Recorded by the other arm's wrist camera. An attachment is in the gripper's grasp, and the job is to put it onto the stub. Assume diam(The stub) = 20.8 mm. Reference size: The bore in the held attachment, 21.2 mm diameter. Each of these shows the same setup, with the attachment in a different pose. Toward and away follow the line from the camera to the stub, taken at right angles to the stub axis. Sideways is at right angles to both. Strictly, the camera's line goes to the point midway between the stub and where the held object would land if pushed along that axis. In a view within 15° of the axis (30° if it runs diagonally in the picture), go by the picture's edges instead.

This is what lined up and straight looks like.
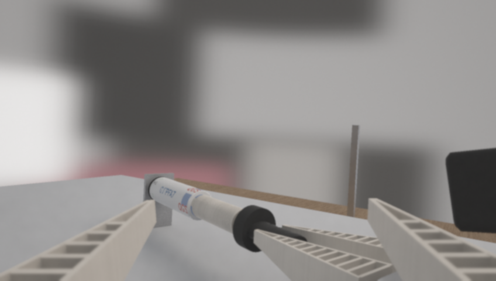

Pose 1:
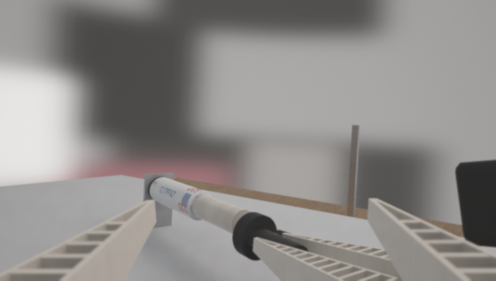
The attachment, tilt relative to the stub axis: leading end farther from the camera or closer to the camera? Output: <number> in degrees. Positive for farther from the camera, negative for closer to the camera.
2
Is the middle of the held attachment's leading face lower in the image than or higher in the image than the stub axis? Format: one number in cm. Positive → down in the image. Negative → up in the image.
0.47
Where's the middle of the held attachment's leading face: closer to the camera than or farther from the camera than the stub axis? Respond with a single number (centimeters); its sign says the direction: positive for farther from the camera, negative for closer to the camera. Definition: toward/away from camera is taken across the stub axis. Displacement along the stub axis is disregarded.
-0.11
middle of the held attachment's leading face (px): [250, 233]

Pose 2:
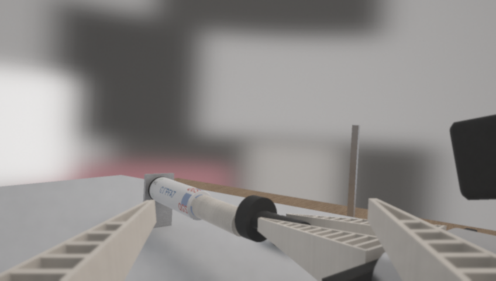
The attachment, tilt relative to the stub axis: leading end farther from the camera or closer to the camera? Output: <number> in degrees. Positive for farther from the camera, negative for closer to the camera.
-3
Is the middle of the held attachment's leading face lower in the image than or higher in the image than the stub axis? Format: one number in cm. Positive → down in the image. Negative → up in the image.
-0.67
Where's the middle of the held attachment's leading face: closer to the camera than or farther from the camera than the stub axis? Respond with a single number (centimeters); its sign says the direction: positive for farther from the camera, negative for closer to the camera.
-0.43
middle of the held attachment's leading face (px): [250, 216]

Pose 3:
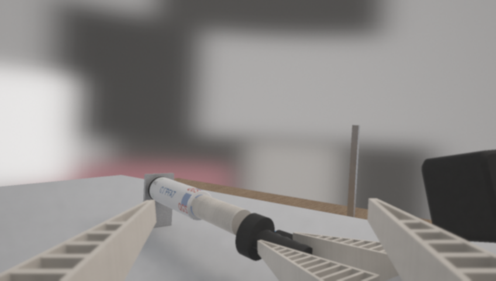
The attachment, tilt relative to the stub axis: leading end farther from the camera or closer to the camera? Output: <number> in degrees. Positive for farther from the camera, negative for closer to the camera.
-13
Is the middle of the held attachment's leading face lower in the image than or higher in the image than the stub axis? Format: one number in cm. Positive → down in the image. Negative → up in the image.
0.52
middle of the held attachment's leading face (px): [249, 233]

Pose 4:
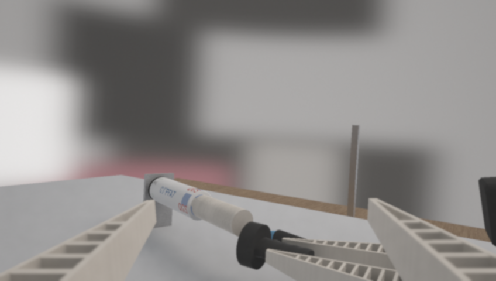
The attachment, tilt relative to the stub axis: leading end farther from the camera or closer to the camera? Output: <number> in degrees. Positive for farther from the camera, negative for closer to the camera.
-20
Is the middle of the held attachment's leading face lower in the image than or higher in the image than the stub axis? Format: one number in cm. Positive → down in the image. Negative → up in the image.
1.18
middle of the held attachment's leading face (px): [247, 243]

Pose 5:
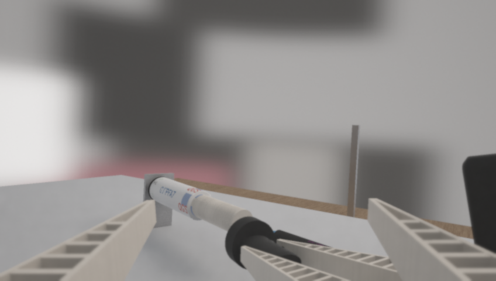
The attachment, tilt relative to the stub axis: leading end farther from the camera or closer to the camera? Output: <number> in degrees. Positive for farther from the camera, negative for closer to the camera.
10
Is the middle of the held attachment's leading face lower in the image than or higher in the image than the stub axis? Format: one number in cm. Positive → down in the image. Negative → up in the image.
0.95
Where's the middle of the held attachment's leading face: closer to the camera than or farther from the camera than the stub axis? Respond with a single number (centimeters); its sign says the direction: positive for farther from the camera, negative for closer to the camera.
-1.38
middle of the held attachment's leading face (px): [246, 239]

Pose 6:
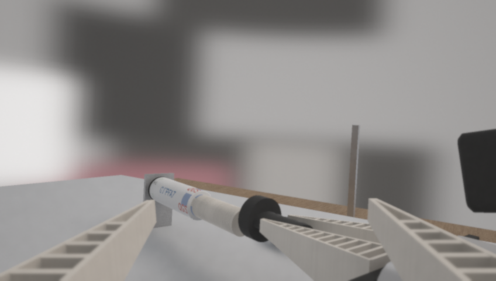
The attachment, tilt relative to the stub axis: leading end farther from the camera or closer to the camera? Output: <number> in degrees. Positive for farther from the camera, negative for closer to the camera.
0
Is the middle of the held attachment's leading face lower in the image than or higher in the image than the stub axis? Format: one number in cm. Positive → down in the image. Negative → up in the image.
-0.80
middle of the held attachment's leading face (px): [255, 216]
